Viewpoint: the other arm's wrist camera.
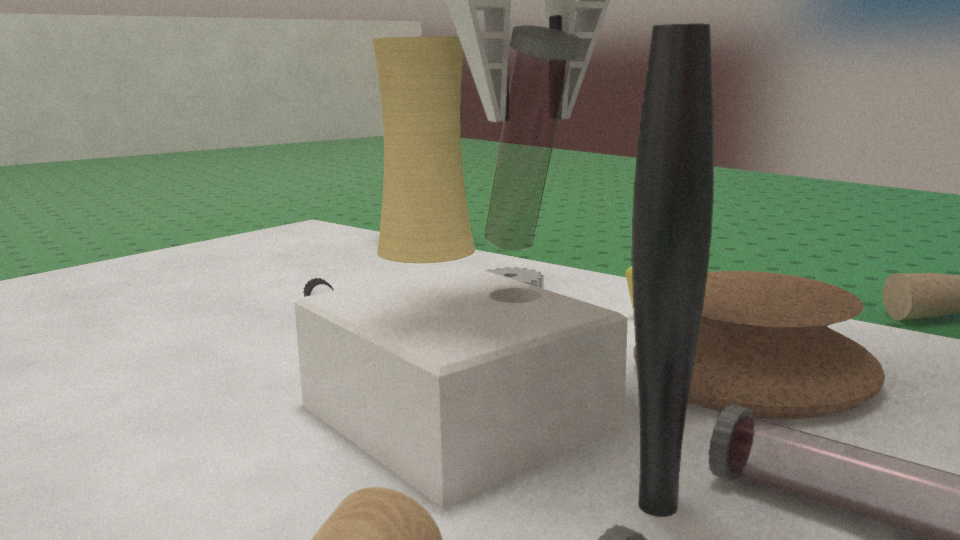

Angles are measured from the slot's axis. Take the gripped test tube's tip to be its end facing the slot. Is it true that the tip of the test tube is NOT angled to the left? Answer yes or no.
no
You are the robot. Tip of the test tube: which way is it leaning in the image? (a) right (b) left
b
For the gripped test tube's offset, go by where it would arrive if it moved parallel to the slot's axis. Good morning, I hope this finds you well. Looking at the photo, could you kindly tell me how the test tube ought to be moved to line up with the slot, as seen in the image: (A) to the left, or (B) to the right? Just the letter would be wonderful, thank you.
B
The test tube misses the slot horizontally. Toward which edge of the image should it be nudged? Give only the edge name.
right
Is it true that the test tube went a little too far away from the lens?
Yes
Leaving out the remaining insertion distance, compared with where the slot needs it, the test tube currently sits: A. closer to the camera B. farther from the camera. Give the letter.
B
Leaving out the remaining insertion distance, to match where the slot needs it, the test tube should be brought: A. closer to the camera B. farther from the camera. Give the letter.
A
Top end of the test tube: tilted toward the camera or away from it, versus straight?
Toward
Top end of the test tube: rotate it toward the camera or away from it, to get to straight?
Away
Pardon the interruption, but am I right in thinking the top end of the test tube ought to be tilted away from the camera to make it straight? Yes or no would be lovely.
Yes
